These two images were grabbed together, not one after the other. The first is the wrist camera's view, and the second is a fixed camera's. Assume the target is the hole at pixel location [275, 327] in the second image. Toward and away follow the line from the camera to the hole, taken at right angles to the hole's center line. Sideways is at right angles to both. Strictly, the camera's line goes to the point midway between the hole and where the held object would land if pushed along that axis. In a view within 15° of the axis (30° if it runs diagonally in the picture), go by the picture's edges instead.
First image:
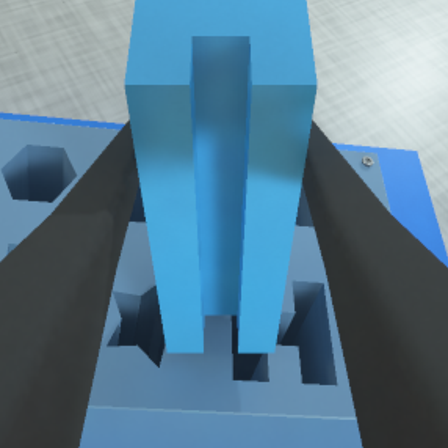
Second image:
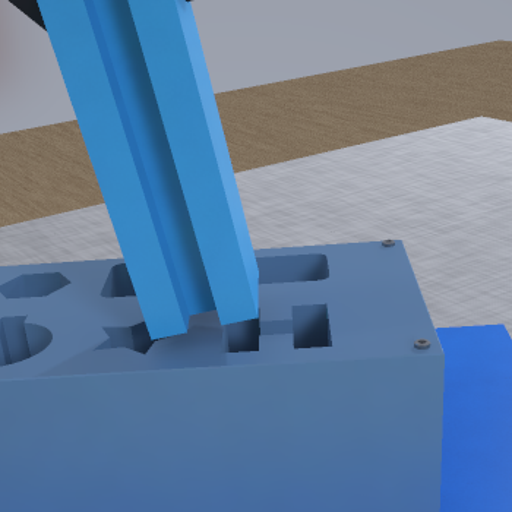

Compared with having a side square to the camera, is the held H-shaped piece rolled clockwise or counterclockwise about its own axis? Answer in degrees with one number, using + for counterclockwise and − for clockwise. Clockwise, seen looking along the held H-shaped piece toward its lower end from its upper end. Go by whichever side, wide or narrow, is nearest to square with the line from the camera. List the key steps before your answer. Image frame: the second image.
Across its lower end, its midline runs from (156, 314) to (258, 293)
Square to the camera, that would run from (156, 319) to (257, 289)
So it's rolled about 10° clockwise
So: -10
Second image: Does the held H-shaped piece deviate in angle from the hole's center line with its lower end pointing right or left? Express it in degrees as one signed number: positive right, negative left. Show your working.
Lower end at (207, 304)
50 mm back along its center line: (160, 145)
If it were straight, that would be at (189, 137)
The difference has a component of 29.1 px left
At about 3.58 px/mm, that's 29.1 / 3.58 = 8.1 mm
Its upper end leans asin(8.1 / 50) = 9° that way, so its lower end points right
So: 9
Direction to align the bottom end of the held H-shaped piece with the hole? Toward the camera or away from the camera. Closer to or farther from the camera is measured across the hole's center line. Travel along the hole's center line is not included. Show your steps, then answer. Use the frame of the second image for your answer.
The second image: lower end at (207, 304), hole at (275, 327)
The first image: lower end at (220, 298), hole at (281, 328)
Let g be the gap along the axis, d the offset away from the second image's camera, and s the offset to the right in the second image
s ≈ -20.4 mm
In the second image it looks 8.5 mm out along the axis: 0.92 g + 0.4 d + 0.02 s = 8.5
In the first image it looks -20.6 mm across the axis (right is positive): -0.55 d + 0.84 s = -20.6
Solving: g = 6.9 mm, d = 6.3 mm
So: toward
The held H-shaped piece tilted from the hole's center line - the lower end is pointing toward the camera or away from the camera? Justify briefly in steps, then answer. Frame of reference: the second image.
If it were straight, the held H-shaped piece would be seen about 68° from end-on
It's seen about 65° from end-on
Its upper end leans 68 - 65 = 3° toward the camera, so its lower end points away from the camera
So: away
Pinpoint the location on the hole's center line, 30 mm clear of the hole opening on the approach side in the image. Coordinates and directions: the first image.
(303, 282)
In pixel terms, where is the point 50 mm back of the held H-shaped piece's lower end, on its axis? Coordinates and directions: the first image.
(220, 221)
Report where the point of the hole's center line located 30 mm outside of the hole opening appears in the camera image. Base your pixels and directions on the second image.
(269, 231)
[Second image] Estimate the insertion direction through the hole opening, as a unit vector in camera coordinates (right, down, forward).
[0.08, 0.86, 0.50]
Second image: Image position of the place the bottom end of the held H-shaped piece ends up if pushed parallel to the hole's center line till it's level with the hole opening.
(209, 324)
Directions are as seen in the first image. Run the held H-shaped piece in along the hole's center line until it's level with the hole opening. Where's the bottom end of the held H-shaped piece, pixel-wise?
(217, 308)
